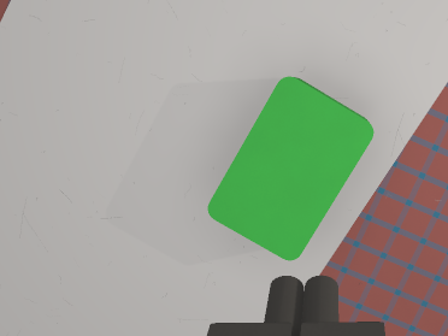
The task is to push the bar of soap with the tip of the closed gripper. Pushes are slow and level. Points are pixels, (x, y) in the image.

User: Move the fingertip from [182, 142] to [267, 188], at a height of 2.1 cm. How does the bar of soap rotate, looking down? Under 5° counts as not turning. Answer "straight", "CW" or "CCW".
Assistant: CCW
